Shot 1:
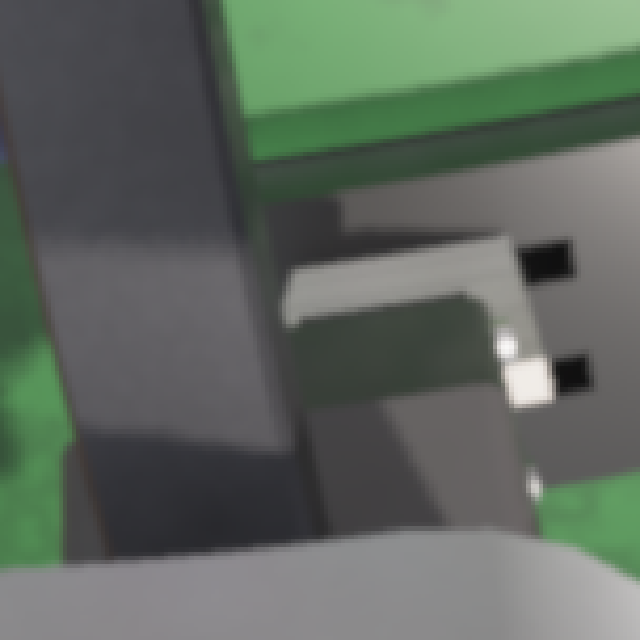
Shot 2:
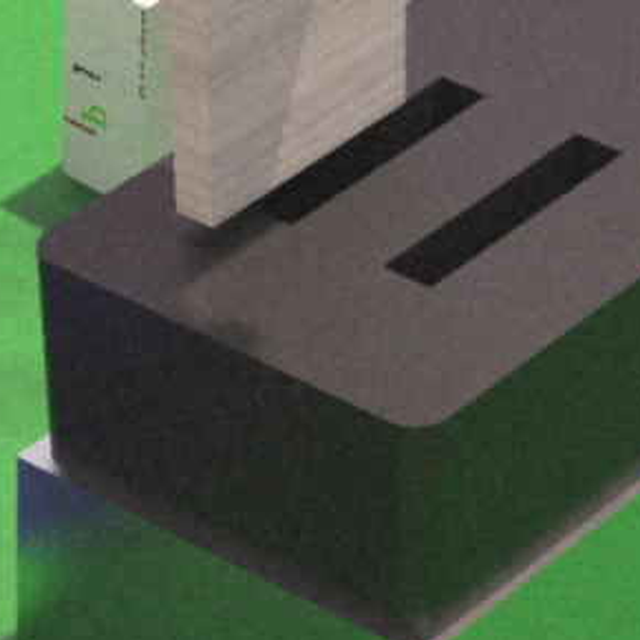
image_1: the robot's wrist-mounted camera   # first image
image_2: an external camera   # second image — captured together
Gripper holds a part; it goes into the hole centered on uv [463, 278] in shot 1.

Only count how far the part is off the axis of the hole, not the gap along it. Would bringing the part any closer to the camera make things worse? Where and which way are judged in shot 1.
Yes
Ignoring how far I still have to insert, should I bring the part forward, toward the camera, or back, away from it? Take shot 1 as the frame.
I should bring it back.
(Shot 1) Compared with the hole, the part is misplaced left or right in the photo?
Left
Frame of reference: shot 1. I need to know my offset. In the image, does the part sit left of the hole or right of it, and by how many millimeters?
Left of it, 10 mm
